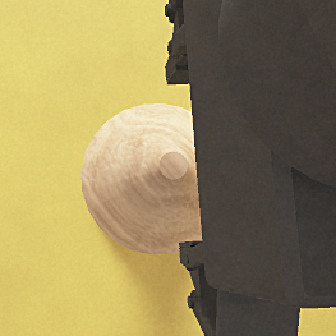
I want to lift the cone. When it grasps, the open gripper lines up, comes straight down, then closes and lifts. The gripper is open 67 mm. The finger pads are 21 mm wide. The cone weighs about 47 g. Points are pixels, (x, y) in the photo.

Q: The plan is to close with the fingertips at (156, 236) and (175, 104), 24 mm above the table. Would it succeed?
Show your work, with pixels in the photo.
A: Way in: clear.
The fingers overlap it by 13 mm from their tips.
They meet a corner or a slope.
That's too steep for friction to hold.
Answer: No
